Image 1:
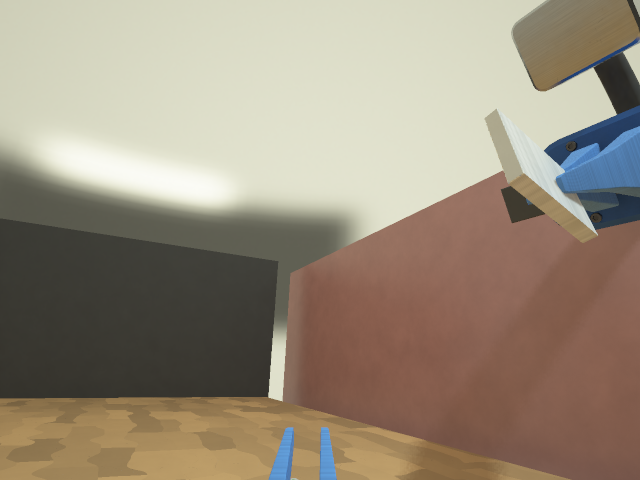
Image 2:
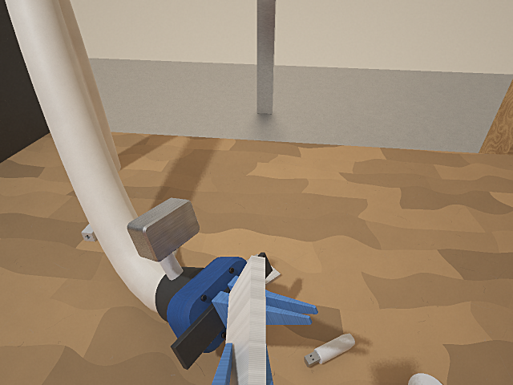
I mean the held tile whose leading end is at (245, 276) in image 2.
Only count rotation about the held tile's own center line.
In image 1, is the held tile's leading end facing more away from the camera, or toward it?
Toward
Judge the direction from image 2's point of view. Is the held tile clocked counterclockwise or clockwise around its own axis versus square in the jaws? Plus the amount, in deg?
Clockwise, 18°
